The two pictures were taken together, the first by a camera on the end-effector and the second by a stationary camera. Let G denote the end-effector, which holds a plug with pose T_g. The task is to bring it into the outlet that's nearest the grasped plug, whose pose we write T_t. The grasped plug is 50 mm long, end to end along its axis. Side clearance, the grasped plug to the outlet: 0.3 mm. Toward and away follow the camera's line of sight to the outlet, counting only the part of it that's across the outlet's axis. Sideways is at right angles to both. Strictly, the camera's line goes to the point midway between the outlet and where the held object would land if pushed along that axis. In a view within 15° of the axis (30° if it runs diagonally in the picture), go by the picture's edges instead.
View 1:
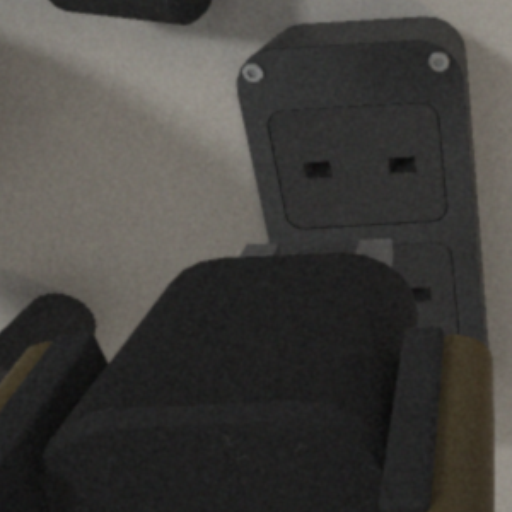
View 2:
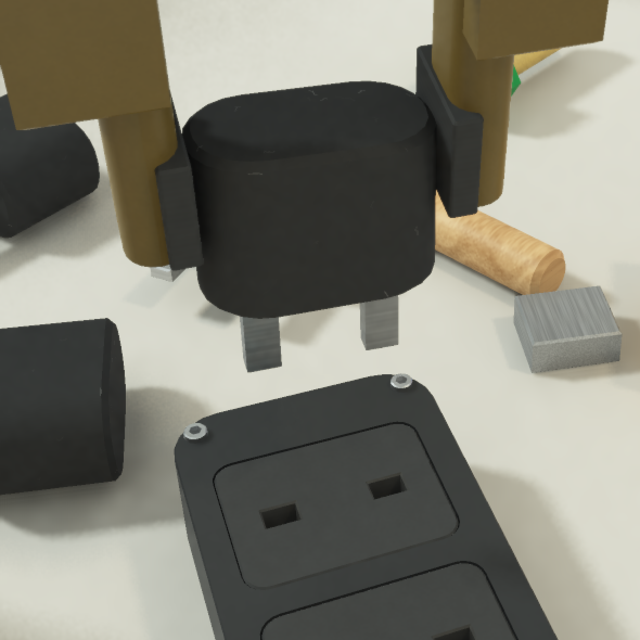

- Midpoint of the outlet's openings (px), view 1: (360, 168)
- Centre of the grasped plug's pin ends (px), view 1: (321, 248)
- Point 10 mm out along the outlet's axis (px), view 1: (351, 188)
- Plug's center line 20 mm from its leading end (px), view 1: (292, 319)
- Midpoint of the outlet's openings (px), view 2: (334, 500)
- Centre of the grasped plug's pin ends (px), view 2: (322, 353)
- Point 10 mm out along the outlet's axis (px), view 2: (332, 464)
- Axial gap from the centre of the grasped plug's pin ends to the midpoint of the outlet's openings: 36.9 mm
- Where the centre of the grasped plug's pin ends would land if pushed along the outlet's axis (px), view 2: (332, 492)
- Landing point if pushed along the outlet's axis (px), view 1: (359, 160)
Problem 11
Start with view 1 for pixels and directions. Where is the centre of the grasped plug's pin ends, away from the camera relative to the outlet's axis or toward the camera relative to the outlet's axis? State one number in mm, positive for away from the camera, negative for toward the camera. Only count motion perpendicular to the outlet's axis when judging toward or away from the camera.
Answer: -1.9
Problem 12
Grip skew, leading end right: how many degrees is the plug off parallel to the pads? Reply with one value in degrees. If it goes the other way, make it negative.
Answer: -2
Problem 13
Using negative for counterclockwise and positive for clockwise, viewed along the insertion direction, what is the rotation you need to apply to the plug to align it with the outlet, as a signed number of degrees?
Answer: -2°
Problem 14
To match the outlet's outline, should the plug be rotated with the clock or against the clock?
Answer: against
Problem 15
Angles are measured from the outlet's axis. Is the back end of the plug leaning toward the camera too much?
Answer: Yes
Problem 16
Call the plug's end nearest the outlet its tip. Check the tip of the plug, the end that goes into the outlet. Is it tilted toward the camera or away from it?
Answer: Away from it
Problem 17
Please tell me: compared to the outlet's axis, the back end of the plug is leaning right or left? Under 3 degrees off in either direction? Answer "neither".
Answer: neither
